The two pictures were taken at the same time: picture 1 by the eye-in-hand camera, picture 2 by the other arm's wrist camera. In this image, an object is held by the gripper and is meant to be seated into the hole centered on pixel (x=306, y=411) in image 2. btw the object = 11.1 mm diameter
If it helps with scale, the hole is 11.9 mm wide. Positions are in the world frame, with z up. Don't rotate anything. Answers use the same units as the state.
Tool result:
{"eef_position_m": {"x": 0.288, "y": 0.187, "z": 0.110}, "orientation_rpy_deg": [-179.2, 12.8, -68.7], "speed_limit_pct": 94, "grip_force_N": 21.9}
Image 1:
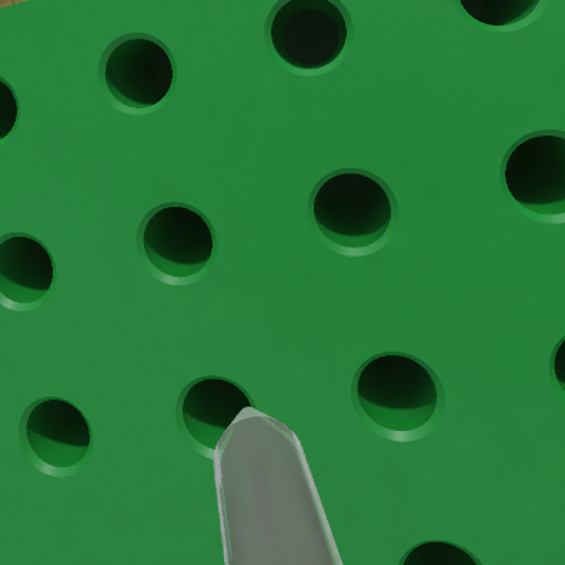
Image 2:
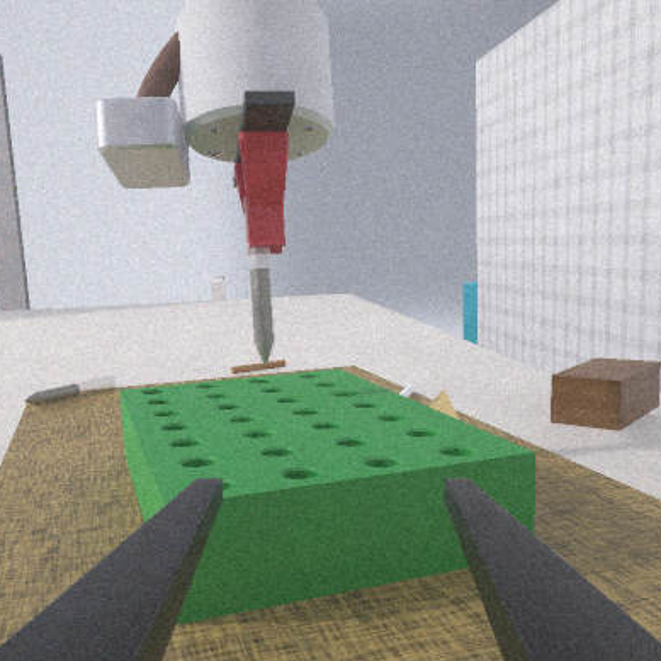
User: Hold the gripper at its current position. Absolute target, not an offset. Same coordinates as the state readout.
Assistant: {"x": 0.288, "y": 0.187, "z": 0.110}
